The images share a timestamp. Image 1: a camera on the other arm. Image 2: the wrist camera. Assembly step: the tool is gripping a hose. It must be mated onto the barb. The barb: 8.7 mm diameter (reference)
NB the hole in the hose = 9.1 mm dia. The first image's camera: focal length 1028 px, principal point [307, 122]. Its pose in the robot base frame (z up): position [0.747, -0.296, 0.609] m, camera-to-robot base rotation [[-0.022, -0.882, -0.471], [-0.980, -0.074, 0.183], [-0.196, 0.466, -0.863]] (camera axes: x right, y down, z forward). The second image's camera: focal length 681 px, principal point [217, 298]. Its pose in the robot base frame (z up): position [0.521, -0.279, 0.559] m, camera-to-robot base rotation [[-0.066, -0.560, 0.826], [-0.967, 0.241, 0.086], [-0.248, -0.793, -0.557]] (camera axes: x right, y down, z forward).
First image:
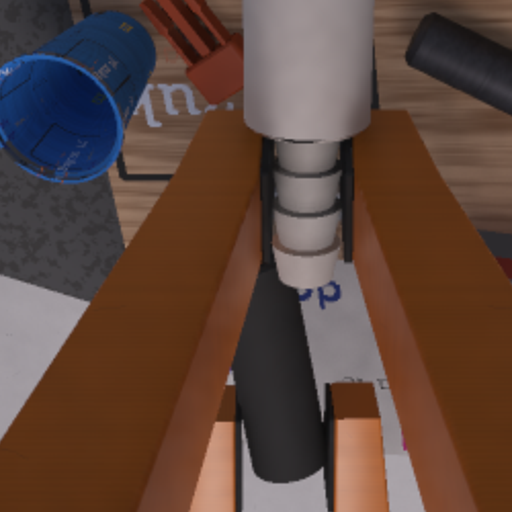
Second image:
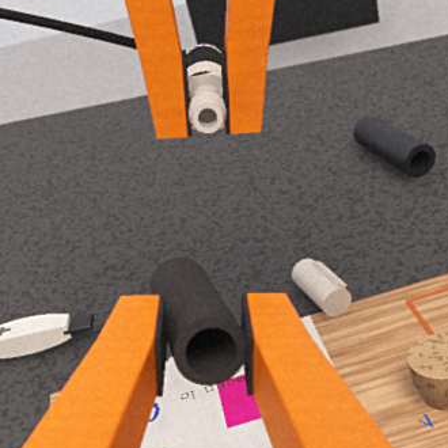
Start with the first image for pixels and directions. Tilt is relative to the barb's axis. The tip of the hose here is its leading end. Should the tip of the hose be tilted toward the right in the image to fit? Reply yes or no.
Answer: yes
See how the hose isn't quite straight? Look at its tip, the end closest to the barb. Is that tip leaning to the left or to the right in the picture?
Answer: Left
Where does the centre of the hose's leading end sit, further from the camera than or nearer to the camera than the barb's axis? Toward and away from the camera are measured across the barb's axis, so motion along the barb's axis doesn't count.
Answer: further
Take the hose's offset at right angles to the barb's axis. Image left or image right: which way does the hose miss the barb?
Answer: Image left
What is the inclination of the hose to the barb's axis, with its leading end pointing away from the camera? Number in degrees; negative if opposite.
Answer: +5
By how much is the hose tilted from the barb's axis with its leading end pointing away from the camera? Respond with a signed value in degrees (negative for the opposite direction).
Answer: +5
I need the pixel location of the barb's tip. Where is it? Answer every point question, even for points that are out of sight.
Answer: [305, 275]
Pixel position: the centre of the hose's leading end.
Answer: [250, 258]
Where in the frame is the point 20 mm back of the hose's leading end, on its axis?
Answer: [272, 369]
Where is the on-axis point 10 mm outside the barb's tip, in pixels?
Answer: [305, 345]
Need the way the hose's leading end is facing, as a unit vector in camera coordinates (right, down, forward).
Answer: [-0.17, -0.95, -0.24]
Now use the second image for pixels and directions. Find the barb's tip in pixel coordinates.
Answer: [207, 117]
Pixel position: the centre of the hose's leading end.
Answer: [179, 285]
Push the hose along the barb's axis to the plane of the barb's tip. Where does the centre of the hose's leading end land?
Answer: [180, 260]
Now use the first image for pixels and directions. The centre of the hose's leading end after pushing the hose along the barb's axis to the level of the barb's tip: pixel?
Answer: [249, 174]
